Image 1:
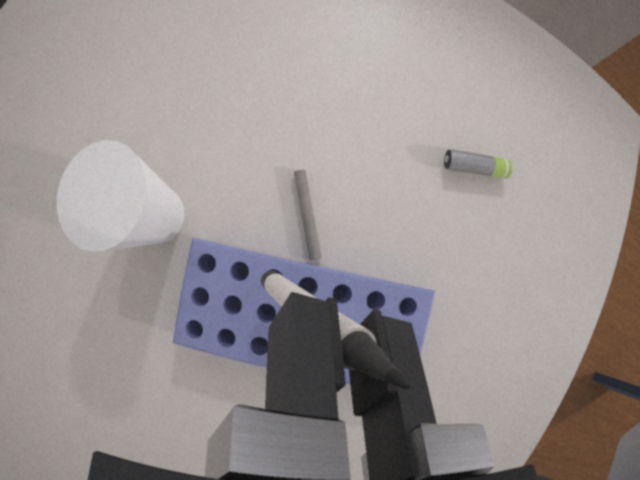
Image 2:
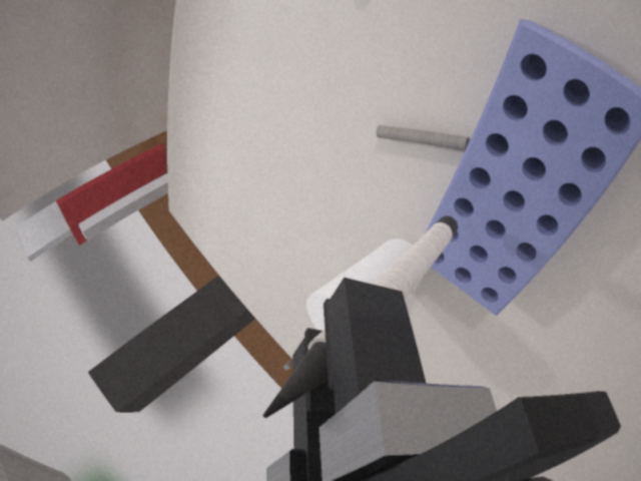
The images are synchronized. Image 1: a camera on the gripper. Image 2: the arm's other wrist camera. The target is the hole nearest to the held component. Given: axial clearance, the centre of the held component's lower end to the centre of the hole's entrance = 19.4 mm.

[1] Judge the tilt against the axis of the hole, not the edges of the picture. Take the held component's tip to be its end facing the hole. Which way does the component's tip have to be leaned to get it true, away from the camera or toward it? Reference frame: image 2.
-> Toward
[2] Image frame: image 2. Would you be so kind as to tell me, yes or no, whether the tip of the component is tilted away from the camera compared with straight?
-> Yes
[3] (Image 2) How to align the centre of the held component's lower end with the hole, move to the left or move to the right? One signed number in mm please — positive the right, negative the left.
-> 0.3
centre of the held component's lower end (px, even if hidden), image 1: (270, 280)
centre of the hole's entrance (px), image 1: (273, 279)
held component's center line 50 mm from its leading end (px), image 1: (295, 300)
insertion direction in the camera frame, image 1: [-0.06, 0.07, 1.00]
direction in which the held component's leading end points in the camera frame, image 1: [-0.33, -0.03, 0.94]
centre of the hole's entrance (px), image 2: (463, 207)
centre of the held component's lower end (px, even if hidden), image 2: (448, 225)
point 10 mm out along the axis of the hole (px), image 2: (456, 216)
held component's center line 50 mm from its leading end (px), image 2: (412, 266)
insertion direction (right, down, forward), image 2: [0.65, -0.51, 0.56]
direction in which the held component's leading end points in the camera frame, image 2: [0.56, -0.32, 0.77]
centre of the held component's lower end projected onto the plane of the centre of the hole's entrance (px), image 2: (463, 207)
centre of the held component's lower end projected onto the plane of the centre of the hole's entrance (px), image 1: (273, 278)
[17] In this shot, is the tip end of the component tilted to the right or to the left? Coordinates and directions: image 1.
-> It's tilted to the left.
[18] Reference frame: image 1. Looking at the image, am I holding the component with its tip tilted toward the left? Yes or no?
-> Yes
